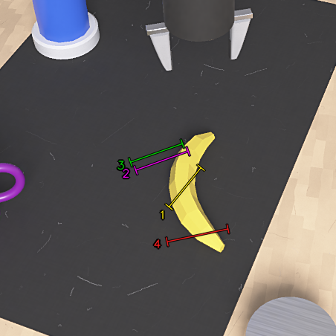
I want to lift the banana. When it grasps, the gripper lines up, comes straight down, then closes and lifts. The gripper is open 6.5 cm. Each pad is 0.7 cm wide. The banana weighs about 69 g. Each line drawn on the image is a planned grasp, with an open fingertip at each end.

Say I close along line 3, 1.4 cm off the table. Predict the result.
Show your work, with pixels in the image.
Open fingertips: (130, 162) and (182, 143)
Way in: a finger hits the banana at (188, 141).
Answer: A finger hits the banana on the way in.
